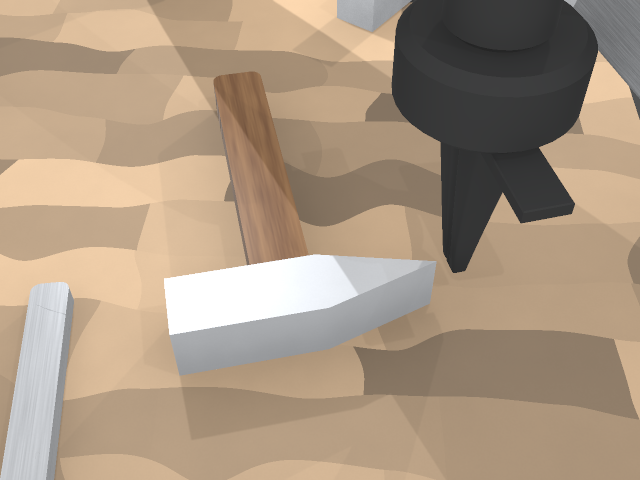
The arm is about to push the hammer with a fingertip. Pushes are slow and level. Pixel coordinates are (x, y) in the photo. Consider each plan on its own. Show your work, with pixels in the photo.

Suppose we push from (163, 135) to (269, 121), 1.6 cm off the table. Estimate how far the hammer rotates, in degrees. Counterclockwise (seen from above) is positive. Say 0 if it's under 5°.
Center of mass: (277, 297)
Looking along the push, its line passes 12.4 cm left of the center of mass.
Pushing on the left turns it clockwise.
Answer: -14

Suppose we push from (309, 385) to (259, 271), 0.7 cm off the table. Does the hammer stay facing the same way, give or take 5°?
Center of mass: (277, 297)
Looking along the push, its line passes 0.1 cm left of the center of mass.
That leaves almost no lever to turn it.
Answer: Yes

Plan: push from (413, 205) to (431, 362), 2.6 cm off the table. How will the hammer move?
Center of mass: (277, 297)
Looking along the push, its line passes 6.5 cm left of the center of mass.
Pushing on the left turns it clockwise.
Answer: It slides, and turns clockwise by about 35° (seen from above).

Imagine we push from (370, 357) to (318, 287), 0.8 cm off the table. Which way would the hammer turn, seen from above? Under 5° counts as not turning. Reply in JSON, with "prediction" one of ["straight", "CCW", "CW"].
Center of mass: (277, 297)
Looking along the push, its line passes 2.2 cm right of the center of mass.
Pushing on the right turns it counterclockwise.
Answer: {"prediction": "CCW"}

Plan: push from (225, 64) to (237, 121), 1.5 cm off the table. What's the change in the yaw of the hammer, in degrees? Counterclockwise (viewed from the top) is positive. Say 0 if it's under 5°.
Center of mass: (277, 297)
Looking along the push, its line passes 0.1 cm right of the center of mass.
That leaves almost no lever to turn it.
Answer: 0
